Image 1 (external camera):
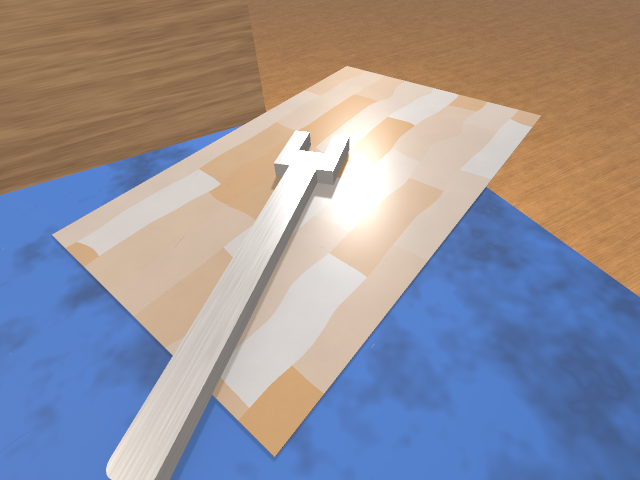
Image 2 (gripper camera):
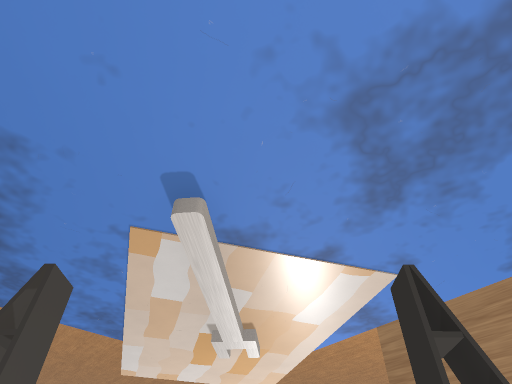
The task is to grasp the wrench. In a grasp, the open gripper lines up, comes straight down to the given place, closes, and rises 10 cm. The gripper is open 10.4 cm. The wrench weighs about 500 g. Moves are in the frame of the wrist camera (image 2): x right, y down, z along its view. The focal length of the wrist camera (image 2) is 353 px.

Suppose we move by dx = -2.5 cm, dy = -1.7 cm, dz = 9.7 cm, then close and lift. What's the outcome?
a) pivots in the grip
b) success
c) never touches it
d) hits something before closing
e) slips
a

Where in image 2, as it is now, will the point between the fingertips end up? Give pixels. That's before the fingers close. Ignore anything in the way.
(199, 207)

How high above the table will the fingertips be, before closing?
0.8 cm
